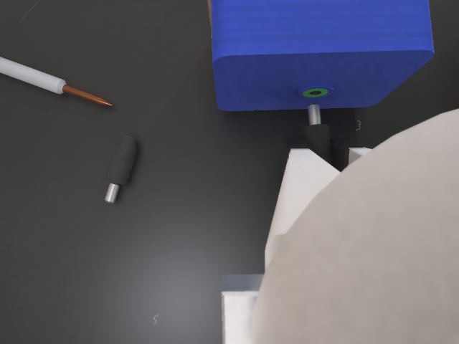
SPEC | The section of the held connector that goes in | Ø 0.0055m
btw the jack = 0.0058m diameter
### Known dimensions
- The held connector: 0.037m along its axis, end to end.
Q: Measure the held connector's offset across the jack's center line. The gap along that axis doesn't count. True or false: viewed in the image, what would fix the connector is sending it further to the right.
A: True
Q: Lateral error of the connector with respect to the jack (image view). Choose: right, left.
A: Left
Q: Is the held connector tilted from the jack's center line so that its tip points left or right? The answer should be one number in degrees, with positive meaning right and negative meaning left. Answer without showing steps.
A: -2
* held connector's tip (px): [313, 104]
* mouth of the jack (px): [315, 92]
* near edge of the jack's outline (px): [315, 90]
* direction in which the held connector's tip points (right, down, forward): [-0.07, -0.99, 0.12]
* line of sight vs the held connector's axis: 74°
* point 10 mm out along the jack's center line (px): [316, 113]
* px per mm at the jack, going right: 2.2
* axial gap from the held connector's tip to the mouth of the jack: 5 mm
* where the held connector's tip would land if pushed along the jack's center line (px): [312, 93]
